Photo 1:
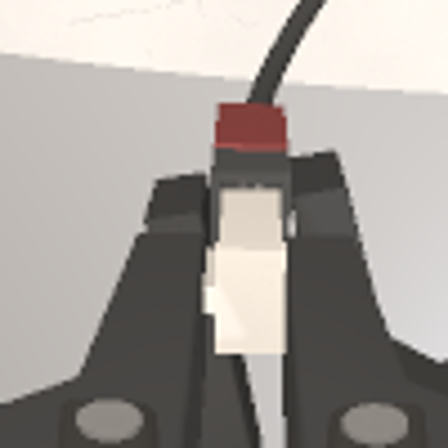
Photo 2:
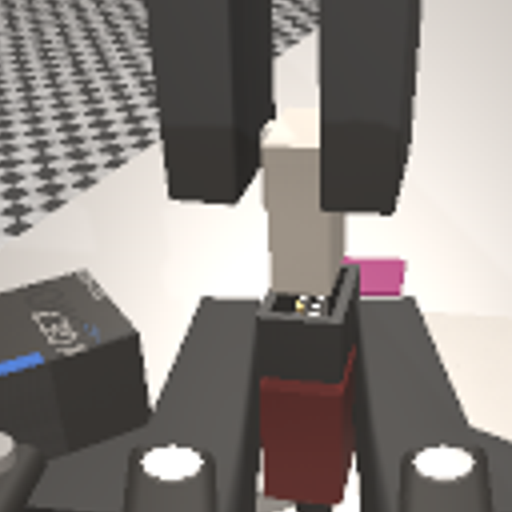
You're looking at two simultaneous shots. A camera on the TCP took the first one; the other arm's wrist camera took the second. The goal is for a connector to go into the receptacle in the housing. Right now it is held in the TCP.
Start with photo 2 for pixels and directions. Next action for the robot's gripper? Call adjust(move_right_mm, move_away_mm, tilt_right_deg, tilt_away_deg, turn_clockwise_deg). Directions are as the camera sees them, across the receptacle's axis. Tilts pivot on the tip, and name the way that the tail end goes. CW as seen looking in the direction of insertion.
adjust(0.0, -0.1, 0, 0, 0)
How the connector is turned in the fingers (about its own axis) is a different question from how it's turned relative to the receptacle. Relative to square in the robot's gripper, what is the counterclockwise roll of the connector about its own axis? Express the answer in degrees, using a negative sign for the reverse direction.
0
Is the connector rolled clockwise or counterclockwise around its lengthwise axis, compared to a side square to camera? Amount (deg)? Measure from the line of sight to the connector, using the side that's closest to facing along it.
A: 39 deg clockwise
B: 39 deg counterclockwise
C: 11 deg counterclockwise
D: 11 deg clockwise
D
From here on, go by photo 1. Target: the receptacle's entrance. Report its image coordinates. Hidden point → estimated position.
(250, 225)
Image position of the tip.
(250, 232)
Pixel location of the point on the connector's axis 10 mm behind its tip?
(250, 270)
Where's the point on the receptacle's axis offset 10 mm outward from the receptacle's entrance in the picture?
(250, 262)
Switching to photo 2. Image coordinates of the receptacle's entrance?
(310, 289)
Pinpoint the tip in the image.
(309, 272)
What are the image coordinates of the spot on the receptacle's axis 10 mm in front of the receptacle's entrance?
(308, 211)
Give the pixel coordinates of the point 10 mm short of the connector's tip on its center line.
(308, 193)
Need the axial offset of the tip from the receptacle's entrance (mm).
2
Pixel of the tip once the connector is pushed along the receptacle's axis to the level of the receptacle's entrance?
(310, 289)
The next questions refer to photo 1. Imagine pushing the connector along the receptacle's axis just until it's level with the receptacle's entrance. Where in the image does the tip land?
(250, 225)
